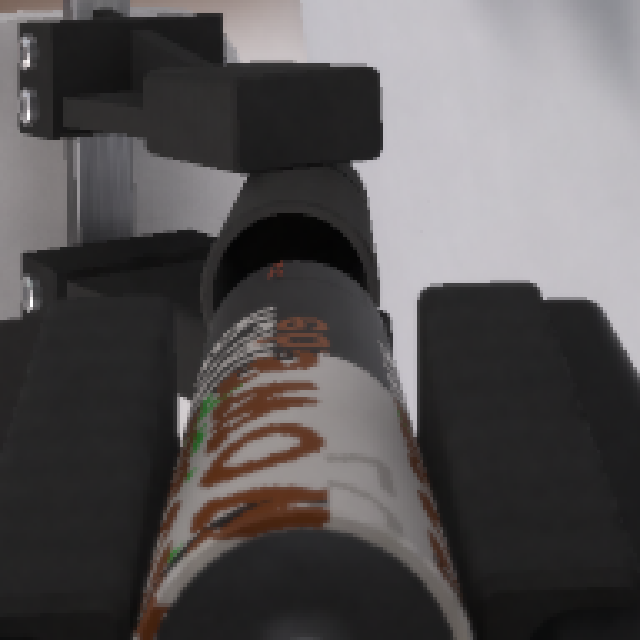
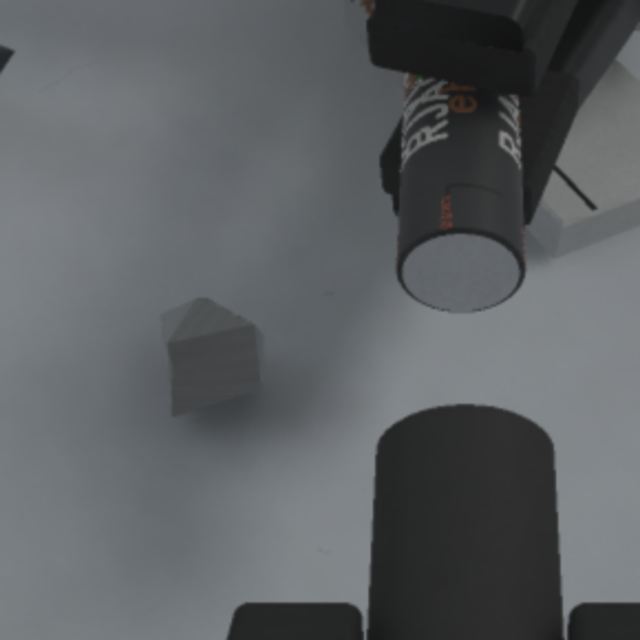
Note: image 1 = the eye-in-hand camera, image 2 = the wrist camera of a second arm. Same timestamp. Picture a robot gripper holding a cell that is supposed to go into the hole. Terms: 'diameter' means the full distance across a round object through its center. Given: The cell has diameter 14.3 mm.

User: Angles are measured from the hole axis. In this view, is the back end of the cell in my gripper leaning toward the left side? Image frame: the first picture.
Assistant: No
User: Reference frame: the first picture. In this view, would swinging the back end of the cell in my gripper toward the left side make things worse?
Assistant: No
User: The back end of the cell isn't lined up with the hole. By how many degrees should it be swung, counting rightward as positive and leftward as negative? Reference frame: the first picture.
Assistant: -2.1°
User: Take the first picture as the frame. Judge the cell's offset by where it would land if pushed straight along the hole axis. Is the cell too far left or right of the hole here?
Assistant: right
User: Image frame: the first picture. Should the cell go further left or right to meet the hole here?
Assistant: left
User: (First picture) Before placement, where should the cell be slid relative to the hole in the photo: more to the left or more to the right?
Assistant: It should be slid more to the left.
